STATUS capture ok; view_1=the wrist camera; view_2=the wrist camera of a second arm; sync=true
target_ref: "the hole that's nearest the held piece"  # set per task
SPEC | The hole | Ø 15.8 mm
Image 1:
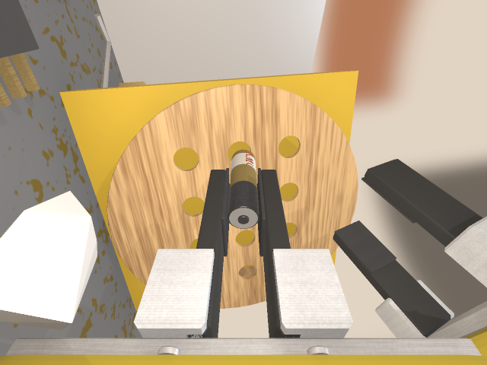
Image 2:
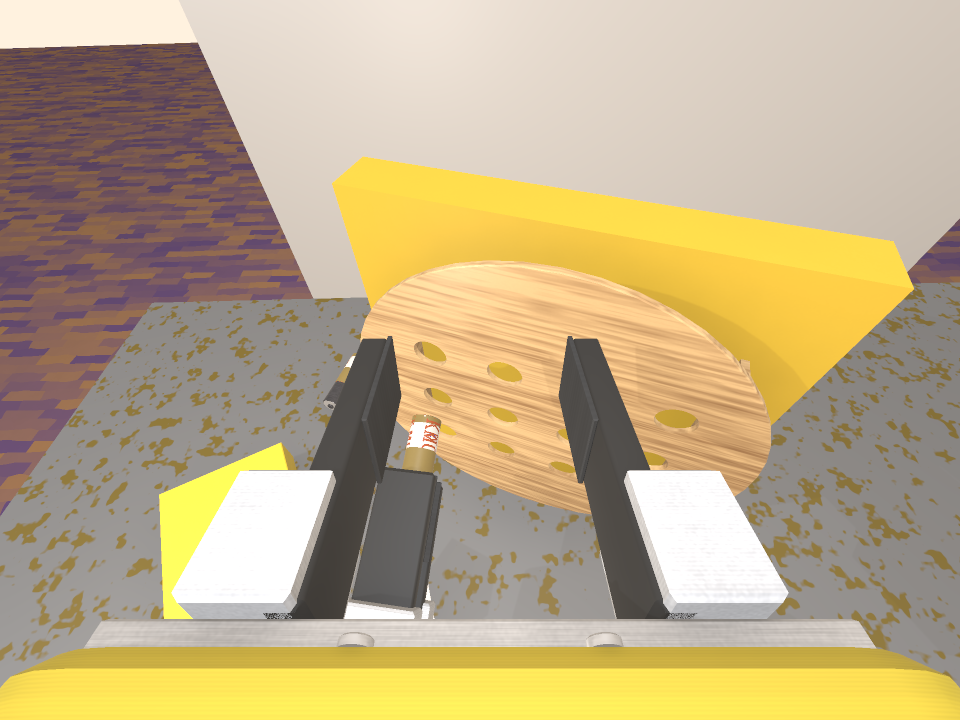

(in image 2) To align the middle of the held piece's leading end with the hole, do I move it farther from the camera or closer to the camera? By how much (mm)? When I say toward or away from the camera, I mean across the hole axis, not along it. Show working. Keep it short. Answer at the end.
Image 2: tip at (427, 418), hole at (437, 397)
Image 1: tip at (243, 159), hole at (239, 153)
Let g be the gap along the axis, d the offset away from image 2's camera, and s the offset to the right in image 2
s ≈ 0.0 mm
In image 2 it looks 11.6 mm out along the axis: 0.88 g + 0.48 d = 11.6
In image 1 it looks 4.5 mm out along the axis: 0.35 g - 0.69 d + 0.63 s = 4.5
Solving: g = 13.1 mm, d = 0.1 mm
Final answer: 0.1 mm closer

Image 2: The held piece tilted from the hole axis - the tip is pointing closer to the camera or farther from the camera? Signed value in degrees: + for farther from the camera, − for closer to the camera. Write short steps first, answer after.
If it were straight, the held piece would be seen about 65° from end-on
It's seen about 73° from end-on
Its tail end leans 73 - 65 = 8° farther from the camera, so its tip points closer to the camera
Final answer: -8

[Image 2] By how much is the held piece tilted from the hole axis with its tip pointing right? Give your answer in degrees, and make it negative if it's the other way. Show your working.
Tip at (427, 418)
20 mm back along its center line: (419, 459)
If it were straight, that would be at (408, 454)
The difference has a component of 11.9 px right
At about 2.15 px/mm, that's 11.9 / 2.15 = 5.5 mm
Its tail end leans asin(5.5 / 20) = 16° that way, so its tip points left
Final answer: -16
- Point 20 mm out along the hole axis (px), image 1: (246, 163)
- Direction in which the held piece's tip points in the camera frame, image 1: [0.00, -0.61, 0.80]
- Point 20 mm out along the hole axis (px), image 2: (421, 430)
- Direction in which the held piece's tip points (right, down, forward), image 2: [0.12, -0.89, 0.44]
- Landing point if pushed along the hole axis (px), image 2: (437, 397)
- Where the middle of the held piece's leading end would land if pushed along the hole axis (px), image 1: (239, 153)
